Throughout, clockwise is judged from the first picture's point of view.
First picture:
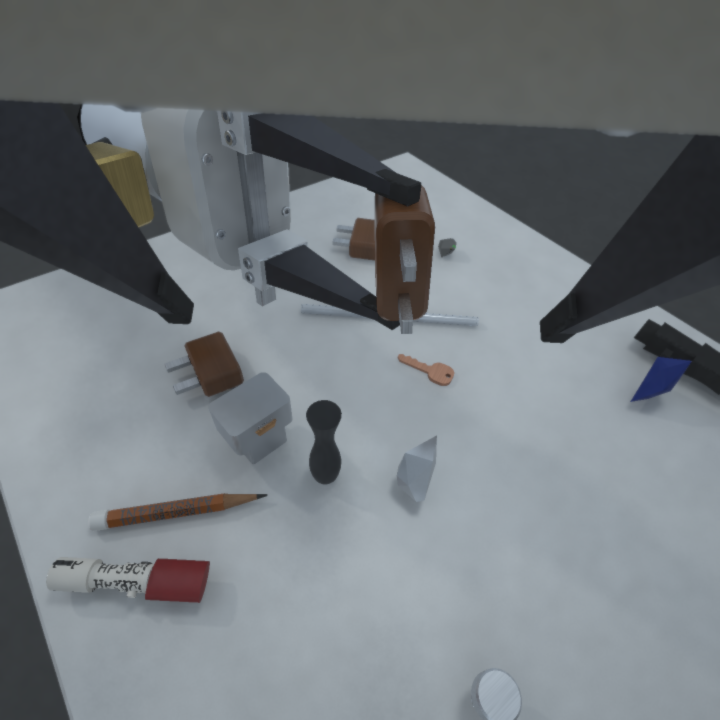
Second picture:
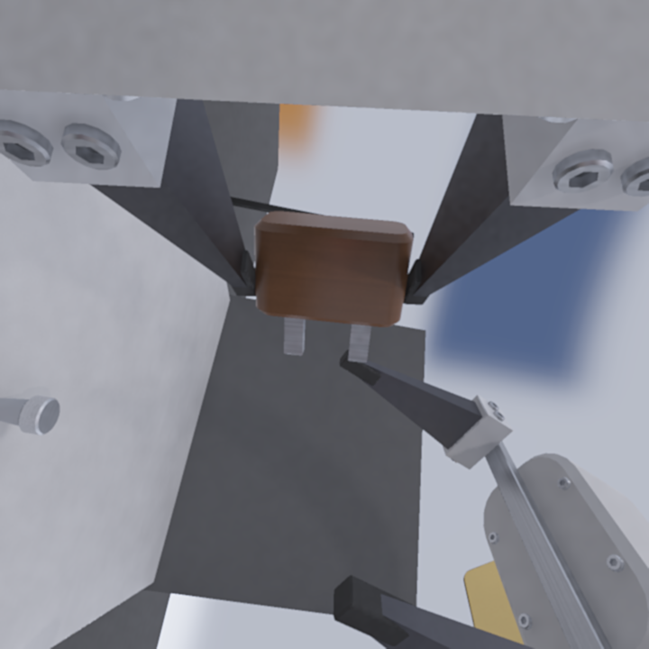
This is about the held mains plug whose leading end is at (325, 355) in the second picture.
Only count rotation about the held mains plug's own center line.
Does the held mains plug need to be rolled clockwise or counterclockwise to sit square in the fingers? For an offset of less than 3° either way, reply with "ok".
Clockwise

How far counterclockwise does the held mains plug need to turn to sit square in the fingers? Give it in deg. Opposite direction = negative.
-5
